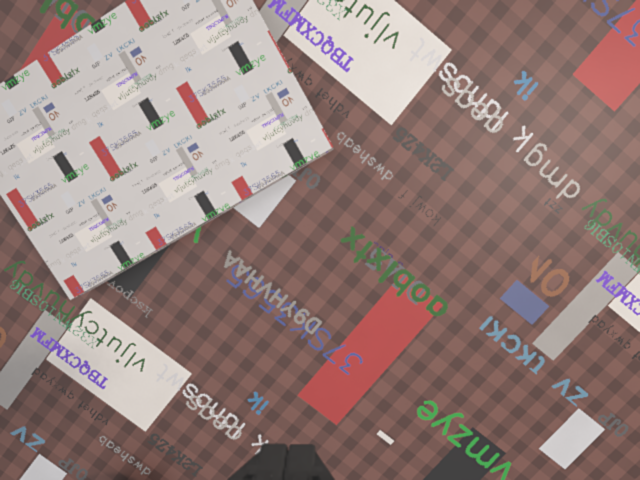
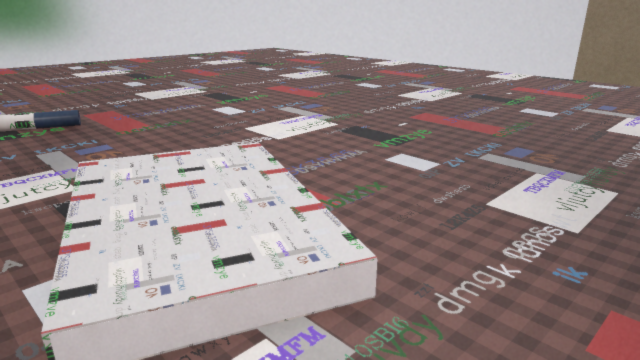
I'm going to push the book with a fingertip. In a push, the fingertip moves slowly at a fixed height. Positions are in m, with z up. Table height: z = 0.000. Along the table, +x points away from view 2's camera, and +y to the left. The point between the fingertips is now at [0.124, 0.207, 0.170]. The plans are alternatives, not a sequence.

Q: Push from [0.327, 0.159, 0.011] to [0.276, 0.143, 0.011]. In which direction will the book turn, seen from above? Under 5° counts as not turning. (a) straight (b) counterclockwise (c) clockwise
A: a

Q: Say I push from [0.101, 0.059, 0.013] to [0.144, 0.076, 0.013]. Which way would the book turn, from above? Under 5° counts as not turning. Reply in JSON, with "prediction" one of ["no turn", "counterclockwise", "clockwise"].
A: {"prediction": "no turn"}

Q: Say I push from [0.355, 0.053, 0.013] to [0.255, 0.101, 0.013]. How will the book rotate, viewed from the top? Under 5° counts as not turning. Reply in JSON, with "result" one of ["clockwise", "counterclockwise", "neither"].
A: {"result": "counterclockwise"}

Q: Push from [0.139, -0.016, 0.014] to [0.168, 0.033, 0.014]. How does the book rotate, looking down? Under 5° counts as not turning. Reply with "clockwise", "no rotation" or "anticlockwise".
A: no rotation

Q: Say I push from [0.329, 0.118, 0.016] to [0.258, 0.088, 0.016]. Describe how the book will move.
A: It slides, and turns clockwise by about 15° (seen from above).
